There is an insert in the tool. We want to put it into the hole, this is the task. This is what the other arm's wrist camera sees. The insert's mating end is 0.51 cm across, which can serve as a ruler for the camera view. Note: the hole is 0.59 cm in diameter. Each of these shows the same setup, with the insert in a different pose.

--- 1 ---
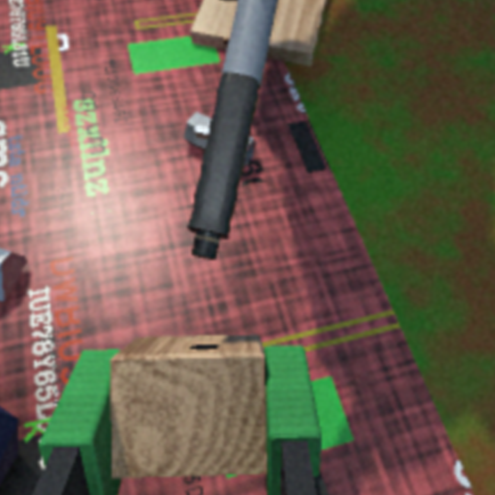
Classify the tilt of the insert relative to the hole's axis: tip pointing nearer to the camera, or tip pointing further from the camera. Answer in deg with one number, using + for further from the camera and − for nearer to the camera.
-5
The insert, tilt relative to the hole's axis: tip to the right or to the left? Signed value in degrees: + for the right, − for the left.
-13
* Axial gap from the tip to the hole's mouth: 18.3 mm

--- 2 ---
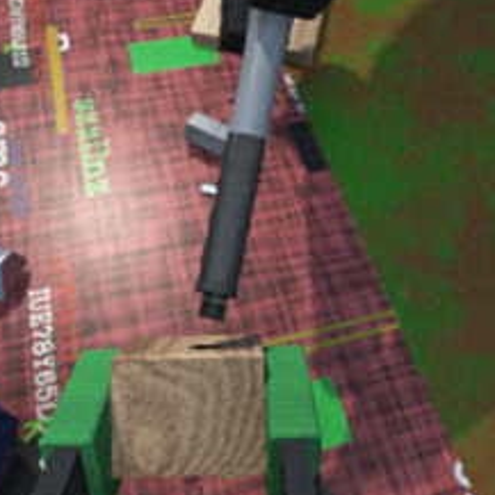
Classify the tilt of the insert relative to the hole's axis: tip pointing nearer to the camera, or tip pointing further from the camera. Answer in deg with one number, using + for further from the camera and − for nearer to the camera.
-9
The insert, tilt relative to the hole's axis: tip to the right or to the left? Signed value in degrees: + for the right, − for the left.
-13
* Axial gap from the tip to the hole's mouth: 6.2 mm

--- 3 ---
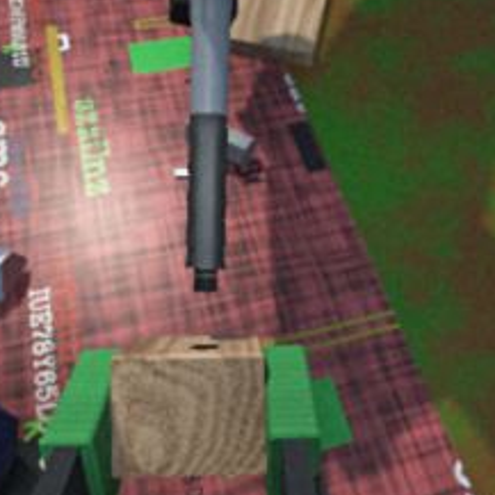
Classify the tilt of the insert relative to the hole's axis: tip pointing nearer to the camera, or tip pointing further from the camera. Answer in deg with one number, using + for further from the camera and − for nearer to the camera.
-2
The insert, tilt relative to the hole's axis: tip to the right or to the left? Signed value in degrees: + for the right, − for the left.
-2
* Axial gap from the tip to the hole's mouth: 10.9 mm

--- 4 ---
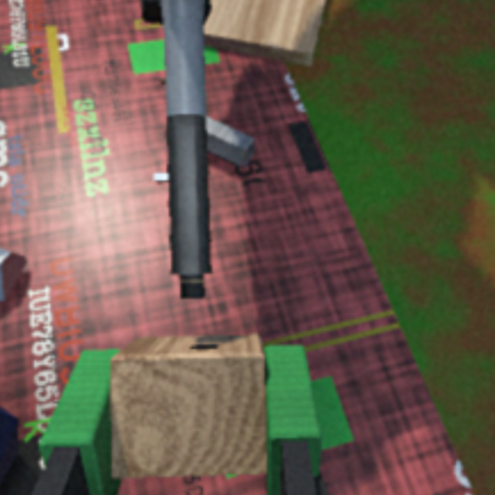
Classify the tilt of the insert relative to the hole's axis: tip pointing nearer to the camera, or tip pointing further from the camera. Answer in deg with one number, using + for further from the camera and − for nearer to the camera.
-1
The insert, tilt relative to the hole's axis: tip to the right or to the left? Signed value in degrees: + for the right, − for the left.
1
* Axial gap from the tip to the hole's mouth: 9.8 mm

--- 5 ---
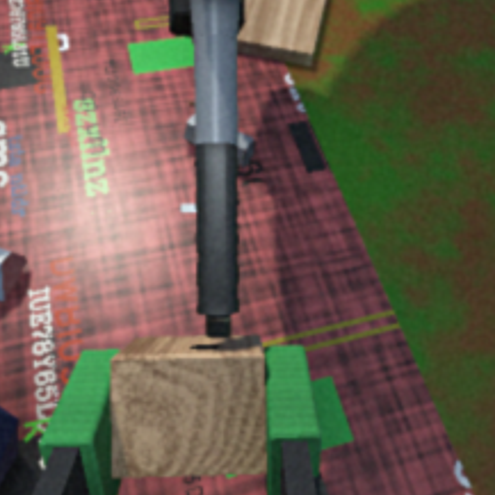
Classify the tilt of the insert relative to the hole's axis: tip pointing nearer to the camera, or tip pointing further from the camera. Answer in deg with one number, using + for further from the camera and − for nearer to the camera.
2
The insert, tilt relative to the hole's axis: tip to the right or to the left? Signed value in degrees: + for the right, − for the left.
0
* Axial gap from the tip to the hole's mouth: 2.6 mm

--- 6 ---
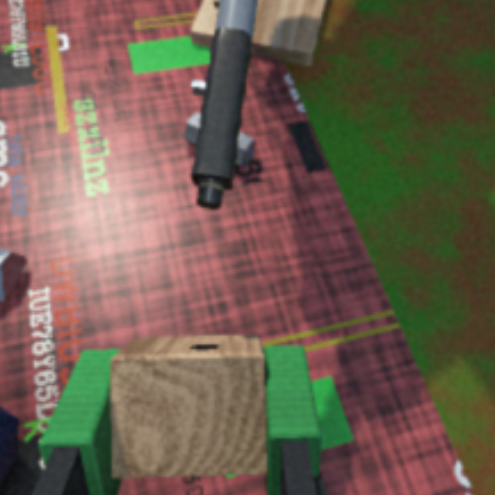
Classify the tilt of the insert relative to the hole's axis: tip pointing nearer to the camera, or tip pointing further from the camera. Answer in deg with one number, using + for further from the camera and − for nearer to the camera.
-10
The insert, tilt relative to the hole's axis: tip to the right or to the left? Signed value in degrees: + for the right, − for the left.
-9
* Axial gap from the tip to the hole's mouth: 28.8 mm

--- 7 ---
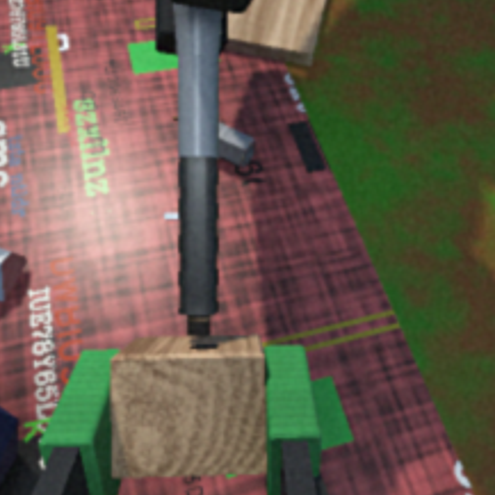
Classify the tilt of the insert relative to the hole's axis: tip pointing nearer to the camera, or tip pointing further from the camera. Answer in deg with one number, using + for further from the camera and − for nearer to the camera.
3
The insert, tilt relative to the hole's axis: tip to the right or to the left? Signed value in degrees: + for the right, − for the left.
-1
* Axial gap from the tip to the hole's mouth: 1.7 mm

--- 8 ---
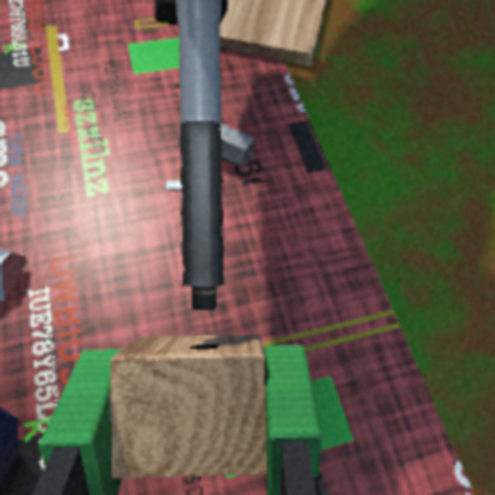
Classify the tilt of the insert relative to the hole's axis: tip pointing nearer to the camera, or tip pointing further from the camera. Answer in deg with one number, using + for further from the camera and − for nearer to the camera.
0
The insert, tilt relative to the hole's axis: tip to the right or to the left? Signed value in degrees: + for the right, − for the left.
0
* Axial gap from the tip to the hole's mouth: 7.7 mm
